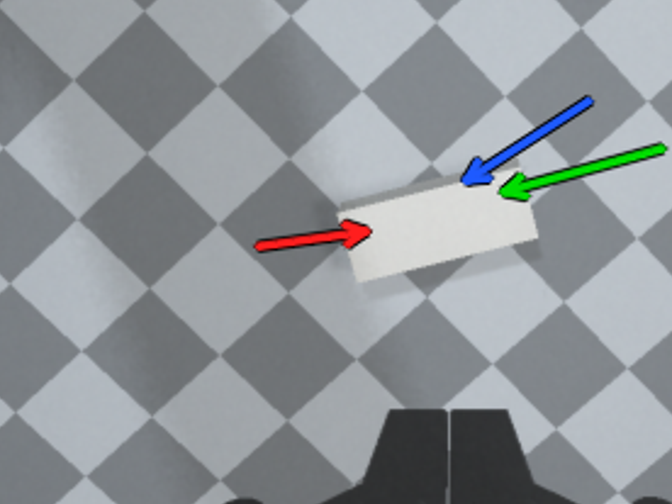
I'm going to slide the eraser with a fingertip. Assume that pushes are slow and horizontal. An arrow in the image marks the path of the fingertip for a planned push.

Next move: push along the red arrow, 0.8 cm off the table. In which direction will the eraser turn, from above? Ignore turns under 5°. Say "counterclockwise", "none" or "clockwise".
none
